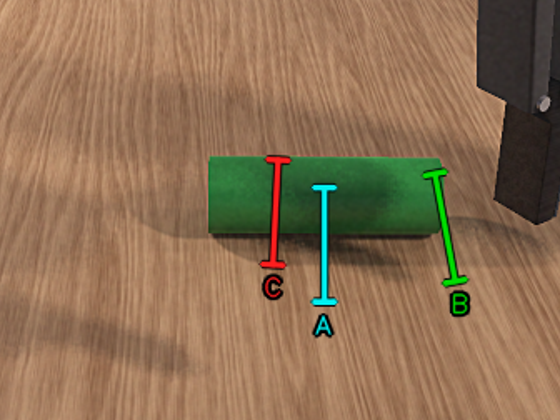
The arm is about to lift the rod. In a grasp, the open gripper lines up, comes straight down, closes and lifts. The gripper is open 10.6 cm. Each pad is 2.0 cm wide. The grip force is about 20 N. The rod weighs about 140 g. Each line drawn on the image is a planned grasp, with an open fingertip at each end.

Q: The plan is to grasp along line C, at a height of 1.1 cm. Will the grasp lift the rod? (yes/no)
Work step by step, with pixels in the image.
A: Open fingertips: [272, 264] and [278, 159]
Way in: clear.
The fingers overlap it by 2.9 cm from their tips.
Width at the pads: 4.1 cm
Once gripped, the pads press on it head-on.
Weight: about 140 g
Center of mass: [323, 195], 2.5 cm horizontally from the middle of where it's gripped
The pads can hold that.
Answer: yes
